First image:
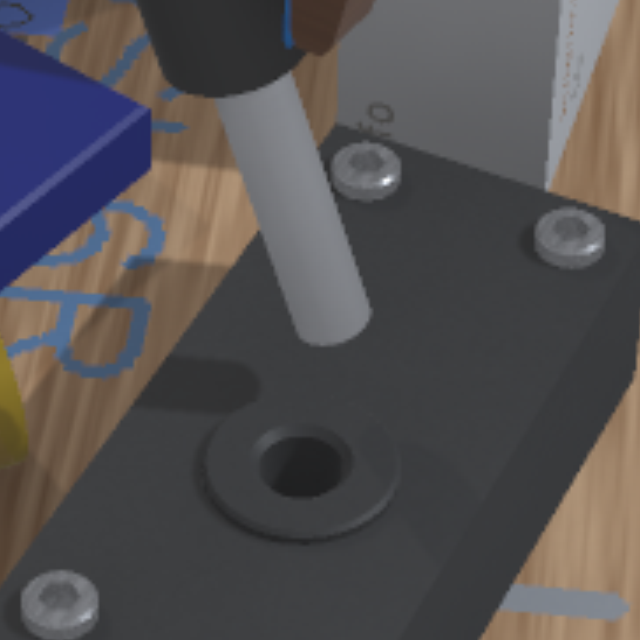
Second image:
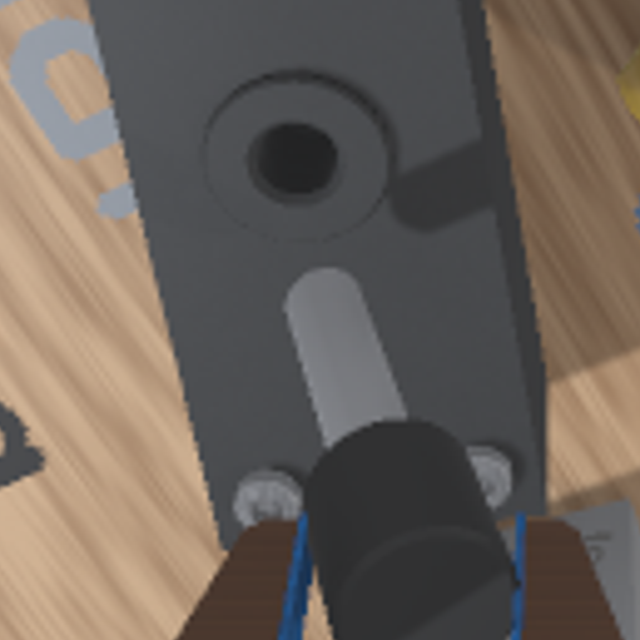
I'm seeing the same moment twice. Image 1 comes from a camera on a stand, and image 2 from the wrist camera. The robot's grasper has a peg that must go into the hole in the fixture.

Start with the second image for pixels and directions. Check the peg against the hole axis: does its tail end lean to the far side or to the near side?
near side
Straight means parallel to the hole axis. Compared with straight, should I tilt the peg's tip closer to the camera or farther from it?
Closer to the camera.
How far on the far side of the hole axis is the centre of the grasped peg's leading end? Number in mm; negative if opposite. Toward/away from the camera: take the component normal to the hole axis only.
8.0
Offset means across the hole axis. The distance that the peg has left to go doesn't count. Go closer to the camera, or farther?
Closer.
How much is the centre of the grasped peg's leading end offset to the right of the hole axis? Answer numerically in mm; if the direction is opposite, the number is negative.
4.4
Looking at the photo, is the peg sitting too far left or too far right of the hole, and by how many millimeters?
Too far right, 4.4 mm
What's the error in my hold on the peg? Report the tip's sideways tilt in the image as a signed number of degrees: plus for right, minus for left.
-14.1°
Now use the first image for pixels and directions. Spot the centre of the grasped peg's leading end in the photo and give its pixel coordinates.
[336, 327]
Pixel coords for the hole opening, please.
[301, 460]
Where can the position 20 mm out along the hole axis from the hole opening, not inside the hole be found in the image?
[304, 282]
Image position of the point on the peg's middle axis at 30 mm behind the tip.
[235, 36]
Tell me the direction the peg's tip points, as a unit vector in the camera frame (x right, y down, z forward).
[0.27, 0.72, 0.64]
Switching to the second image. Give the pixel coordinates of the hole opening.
[296, 163]
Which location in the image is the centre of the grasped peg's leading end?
[322, 297]
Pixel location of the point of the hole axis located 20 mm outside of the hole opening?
[263, 300]
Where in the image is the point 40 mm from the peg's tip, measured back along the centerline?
[421, 594]
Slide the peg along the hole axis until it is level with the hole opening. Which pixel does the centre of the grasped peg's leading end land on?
[330, 252]
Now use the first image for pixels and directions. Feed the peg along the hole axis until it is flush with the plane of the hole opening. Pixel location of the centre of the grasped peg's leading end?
[334, 384]
